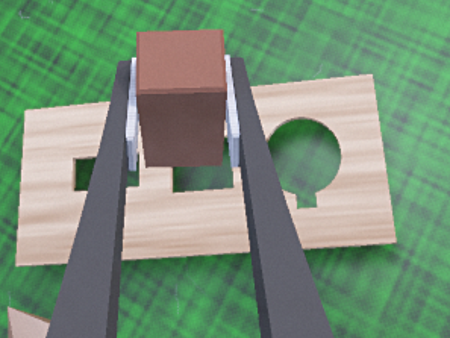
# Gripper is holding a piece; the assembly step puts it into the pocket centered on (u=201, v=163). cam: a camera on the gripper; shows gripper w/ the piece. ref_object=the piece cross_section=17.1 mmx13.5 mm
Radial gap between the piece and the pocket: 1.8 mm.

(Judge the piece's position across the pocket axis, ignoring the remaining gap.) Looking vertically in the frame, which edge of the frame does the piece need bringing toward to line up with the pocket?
The top edge
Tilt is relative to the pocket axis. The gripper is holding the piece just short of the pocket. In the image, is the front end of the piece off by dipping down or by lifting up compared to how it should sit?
down
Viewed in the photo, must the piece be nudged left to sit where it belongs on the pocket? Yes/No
Yes
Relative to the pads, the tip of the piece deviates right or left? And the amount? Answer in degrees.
0 degrees
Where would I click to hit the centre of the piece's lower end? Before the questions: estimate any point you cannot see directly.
(182, 139)
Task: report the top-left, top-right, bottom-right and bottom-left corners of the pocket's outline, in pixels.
(169, 140), (230, 134), (233, 188), (170, 193)
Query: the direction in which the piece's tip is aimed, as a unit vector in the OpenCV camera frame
[0.02, 0.59, 0.81]
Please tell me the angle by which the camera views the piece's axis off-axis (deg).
23 degrees
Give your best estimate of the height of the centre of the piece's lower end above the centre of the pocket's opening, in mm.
78.6 mm
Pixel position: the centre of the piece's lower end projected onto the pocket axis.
(127, 91)
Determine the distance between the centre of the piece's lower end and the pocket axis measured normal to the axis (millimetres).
18.4 mm
